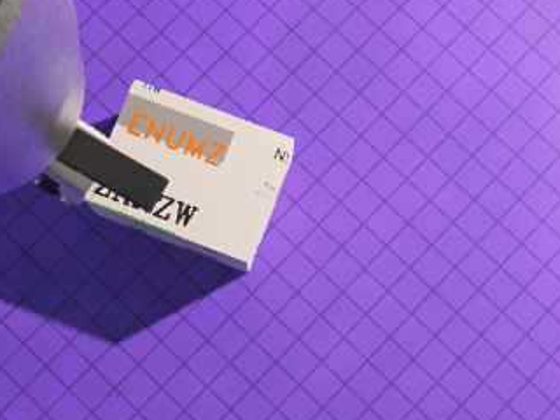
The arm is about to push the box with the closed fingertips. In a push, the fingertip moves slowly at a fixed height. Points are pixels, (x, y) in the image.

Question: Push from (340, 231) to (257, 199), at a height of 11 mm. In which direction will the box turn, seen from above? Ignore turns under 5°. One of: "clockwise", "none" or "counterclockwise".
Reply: none
